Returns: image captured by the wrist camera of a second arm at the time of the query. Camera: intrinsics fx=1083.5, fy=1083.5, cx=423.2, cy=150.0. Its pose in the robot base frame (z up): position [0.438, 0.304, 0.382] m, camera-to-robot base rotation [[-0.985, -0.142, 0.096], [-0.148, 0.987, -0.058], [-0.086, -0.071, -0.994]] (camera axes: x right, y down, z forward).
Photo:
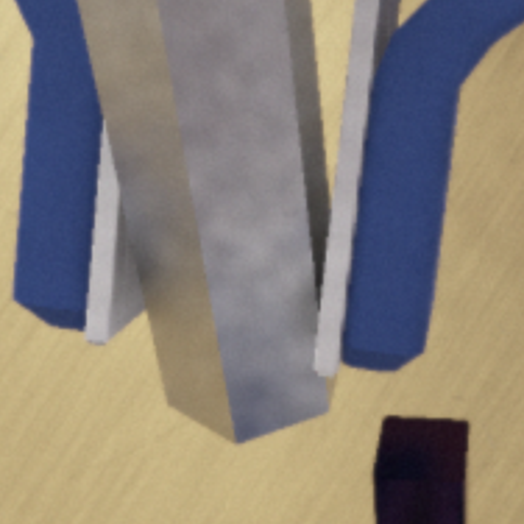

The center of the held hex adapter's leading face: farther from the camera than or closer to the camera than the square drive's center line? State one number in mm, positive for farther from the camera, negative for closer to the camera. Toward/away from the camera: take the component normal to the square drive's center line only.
2.8
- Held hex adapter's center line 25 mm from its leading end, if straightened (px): (223, 39)

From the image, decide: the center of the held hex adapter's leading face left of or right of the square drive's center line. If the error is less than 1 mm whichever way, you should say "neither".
Left
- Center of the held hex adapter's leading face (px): (258, 377)
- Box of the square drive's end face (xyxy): [371, 415, 470, 483]
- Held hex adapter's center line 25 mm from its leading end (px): (208, 58)

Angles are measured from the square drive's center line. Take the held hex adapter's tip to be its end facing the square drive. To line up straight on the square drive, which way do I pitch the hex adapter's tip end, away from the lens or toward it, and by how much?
Toward the lens, 6°

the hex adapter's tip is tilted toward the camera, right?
no

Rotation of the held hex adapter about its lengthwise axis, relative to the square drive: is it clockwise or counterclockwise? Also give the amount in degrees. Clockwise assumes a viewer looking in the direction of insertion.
0°

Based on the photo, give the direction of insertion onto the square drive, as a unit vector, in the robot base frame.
[-0.10, 0.85, -0.52]

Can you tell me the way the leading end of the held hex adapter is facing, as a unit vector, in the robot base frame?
[-0.10, 0.79, -0.60]
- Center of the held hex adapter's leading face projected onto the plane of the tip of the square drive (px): (264, 434)
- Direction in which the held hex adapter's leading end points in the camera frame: [0.03, 0.84, 0.54]
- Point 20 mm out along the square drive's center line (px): (417, 199)
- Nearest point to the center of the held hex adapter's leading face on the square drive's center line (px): (421, 390)
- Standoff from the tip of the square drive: 5.1 mm

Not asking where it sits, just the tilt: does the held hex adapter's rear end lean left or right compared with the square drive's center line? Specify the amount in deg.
Left, 2°

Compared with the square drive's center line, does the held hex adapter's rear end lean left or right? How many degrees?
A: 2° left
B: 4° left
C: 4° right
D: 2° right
A
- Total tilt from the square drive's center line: 6°
